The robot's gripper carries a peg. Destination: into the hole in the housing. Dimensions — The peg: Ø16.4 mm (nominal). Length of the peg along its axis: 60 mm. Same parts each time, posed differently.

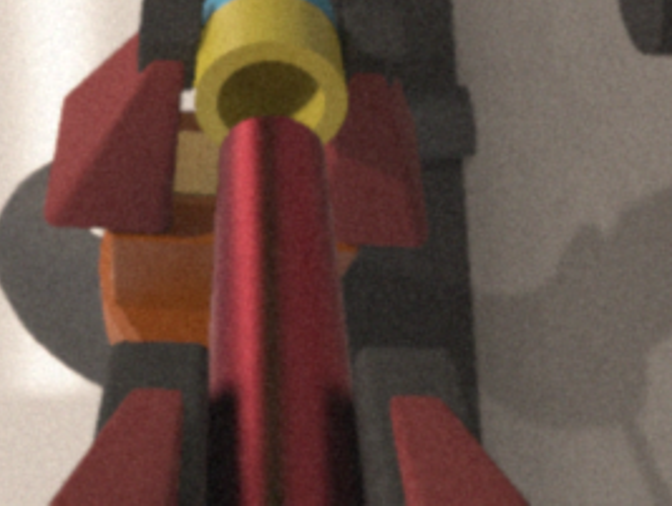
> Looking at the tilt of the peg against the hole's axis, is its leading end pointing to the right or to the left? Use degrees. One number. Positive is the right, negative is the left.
0
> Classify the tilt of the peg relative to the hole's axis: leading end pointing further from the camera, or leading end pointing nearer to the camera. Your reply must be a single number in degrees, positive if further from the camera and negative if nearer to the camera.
0
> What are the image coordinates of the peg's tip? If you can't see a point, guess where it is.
[272, 157]
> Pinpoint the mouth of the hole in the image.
[270, 104]
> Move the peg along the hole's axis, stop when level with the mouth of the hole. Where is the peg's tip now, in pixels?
[270, 104]

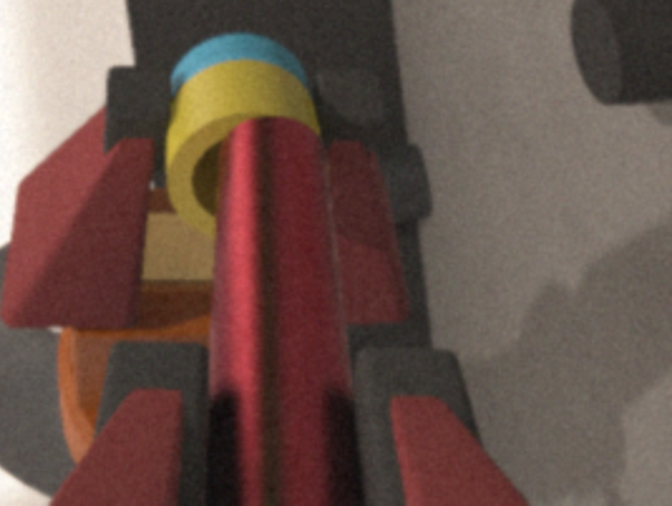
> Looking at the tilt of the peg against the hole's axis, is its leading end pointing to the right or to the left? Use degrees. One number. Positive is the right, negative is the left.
5
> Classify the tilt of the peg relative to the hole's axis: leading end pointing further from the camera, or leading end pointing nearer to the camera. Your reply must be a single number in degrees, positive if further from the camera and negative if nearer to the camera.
-4
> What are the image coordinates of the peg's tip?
[272, 157]
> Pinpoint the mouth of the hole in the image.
[248, 179]
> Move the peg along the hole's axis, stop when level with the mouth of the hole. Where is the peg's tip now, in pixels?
[270, 150]

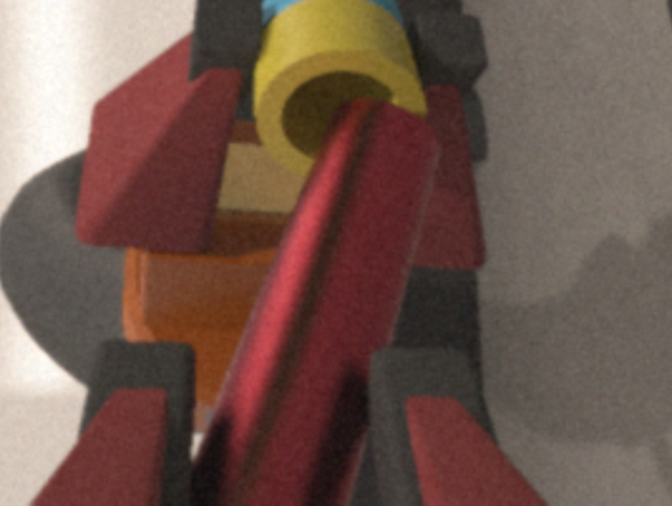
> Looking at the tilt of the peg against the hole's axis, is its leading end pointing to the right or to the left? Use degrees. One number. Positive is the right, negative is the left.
23
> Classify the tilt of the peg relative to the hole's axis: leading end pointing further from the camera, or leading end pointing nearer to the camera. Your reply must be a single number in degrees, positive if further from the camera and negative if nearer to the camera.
-5
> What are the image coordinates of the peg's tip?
[382, 138]
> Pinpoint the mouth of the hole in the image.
[340, 118]
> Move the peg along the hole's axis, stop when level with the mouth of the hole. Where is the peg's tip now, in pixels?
[379, 121]

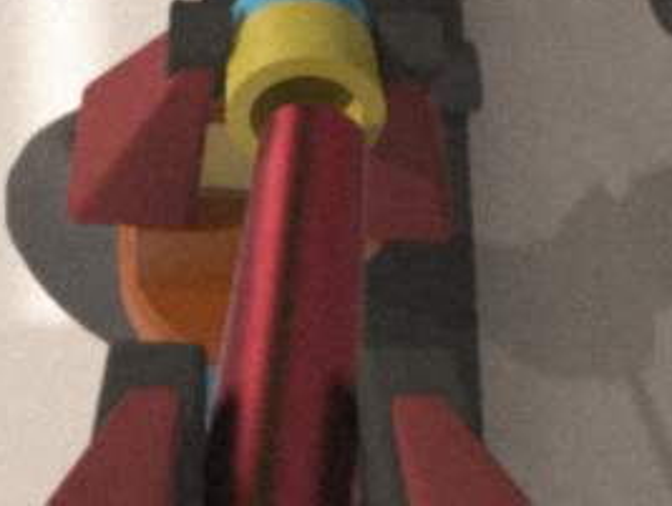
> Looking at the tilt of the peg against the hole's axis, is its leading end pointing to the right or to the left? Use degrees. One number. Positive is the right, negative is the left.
8
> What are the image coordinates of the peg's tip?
[313, 143]
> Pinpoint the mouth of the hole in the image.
[305, 118]
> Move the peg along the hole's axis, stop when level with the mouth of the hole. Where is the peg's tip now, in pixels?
[310, 108]

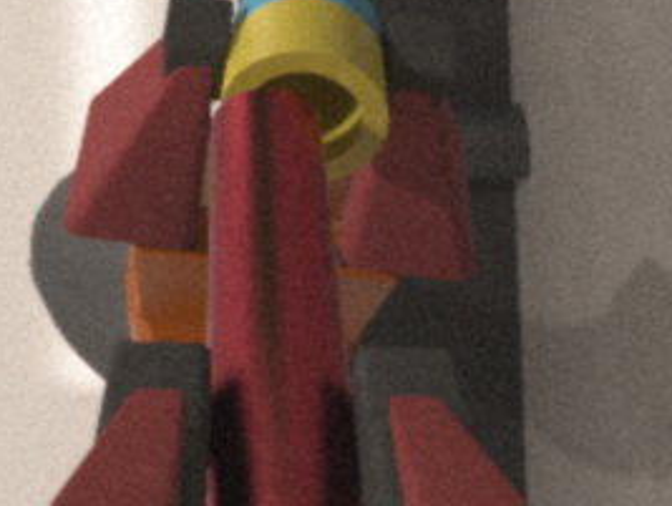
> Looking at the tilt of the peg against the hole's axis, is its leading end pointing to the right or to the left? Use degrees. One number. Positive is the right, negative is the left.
-6
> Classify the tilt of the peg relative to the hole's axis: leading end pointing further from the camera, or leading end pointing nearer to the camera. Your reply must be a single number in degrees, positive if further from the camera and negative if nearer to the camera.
-9
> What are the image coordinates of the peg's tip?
[265, 124]
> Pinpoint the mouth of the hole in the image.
[303, 120]
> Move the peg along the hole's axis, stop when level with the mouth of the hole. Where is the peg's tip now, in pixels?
[266, 117]

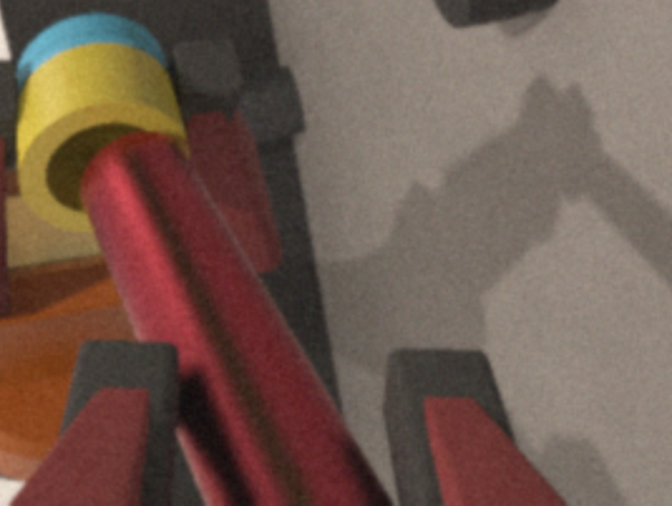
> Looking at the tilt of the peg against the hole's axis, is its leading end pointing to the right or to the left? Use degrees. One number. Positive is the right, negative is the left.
-12
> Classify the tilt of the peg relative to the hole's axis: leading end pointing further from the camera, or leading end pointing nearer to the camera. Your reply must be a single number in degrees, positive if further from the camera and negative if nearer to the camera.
0
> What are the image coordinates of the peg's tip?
[132, 176]
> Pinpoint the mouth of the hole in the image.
[106, 169]
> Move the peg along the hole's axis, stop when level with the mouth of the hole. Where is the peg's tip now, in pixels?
[131, 167]

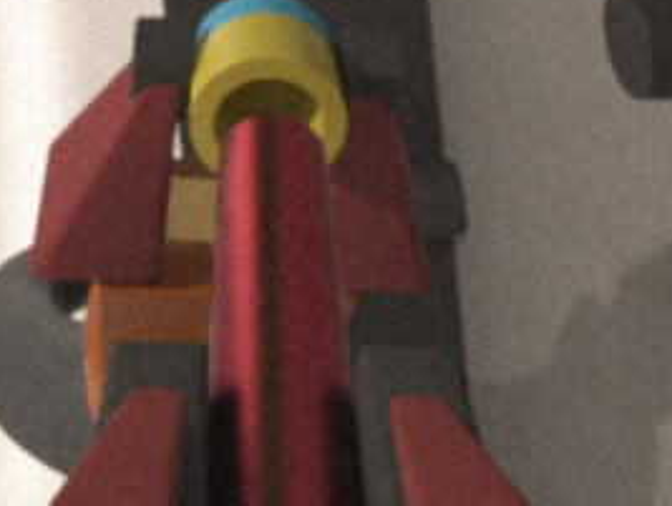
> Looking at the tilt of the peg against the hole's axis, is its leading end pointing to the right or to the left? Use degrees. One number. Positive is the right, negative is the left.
2
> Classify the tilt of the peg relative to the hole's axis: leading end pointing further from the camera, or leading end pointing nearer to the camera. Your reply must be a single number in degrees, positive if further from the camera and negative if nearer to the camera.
-6
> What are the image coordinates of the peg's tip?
[272, 157]
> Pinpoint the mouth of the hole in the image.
[268, 125]
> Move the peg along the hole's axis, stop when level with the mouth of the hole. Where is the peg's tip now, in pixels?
[269, 124]

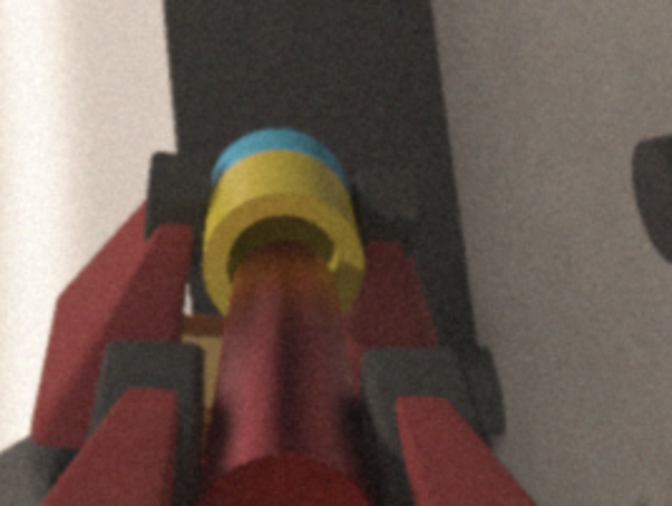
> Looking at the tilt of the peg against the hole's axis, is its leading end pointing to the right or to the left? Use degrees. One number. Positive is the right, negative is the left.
1
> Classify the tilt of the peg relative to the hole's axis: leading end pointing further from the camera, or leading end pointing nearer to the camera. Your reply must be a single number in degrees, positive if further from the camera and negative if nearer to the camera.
16
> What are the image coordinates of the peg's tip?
[284, 294]
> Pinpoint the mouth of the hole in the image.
[283, 267]
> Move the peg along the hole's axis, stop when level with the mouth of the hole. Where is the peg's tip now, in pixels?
[283, 280]
